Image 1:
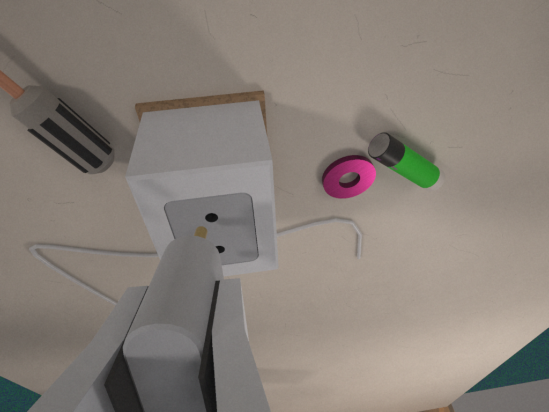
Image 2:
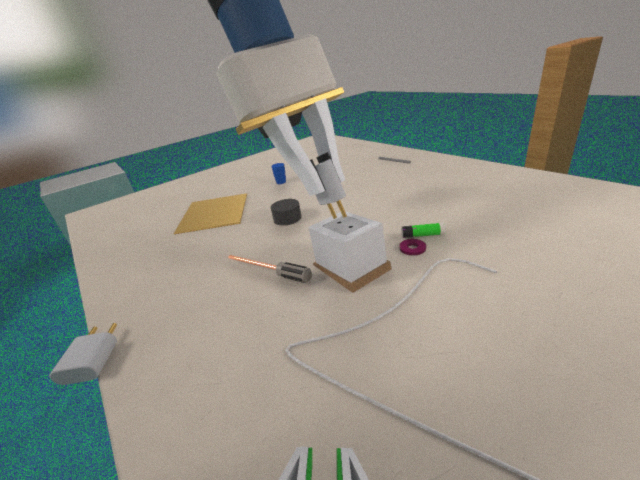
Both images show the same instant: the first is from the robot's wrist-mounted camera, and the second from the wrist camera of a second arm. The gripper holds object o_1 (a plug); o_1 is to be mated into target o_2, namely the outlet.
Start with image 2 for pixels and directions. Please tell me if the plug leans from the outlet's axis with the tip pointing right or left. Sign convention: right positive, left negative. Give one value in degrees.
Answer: 14

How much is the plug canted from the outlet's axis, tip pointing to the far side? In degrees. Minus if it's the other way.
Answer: -12

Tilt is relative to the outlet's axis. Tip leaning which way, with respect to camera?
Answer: Toward the camera.
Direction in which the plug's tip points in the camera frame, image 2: [0.41, 0.89, 0.21]
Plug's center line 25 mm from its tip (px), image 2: (330, 195)
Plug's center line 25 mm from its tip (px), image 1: (194, 295)
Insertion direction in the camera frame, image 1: [-0.14, -0.67, 0.73]

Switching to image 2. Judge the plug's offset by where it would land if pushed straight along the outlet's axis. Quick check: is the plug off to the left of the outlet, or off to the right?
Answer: It's off to the left.

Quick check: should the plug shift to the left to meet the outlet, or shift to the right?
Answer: It should shift to the right.
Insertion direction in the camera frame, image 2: [0.18, 0.88, 0.44]
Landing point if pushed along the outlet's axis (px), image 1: (205, 234)
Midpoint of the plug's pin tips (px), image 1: (205, 252)

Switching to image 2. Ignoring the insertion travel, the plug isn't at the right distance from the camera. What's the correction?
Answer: Move it farther from the camera.

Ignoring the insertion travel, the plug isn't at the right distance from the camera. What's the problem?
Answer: It's too close to the camera.
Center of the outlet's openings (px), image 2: (344, 224)
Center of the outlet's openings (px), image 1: (215, 234)
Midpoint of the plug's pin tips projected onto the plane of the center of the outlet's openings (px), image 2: (341, 225)
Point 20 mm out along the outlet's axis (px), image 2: (341, 207)
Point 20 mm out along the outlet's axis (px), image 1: (216, 274)
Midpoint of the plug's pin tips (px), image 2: (340, 217)

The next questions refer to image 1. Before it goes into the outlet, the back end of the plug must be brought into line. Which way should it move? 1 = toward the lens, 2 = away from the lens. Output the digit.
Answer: 2

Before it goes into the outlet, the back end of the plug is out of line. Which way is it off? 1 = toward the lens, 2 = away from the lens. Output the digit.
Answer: 1

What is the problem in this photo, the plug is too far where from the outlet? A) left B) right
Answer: A
